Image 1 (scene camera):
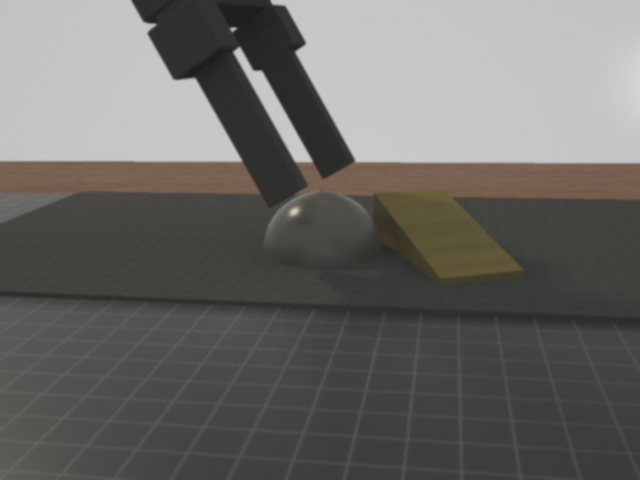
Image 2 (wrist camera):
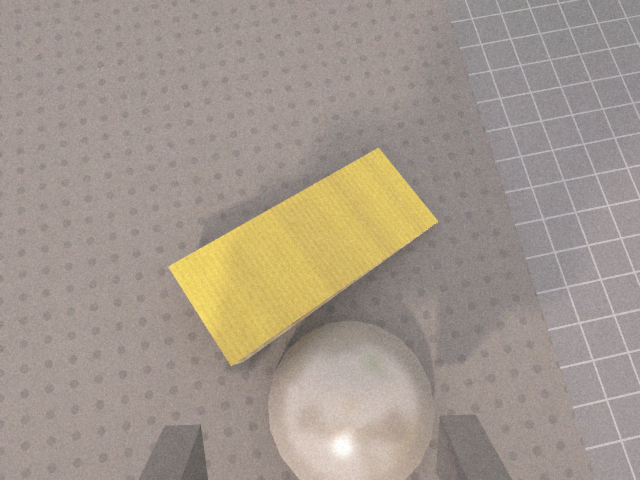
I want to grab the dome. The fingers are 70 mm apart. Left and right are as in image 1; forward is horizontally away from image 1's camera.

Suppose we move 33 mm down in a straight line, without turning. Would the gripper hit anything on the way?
Yes.
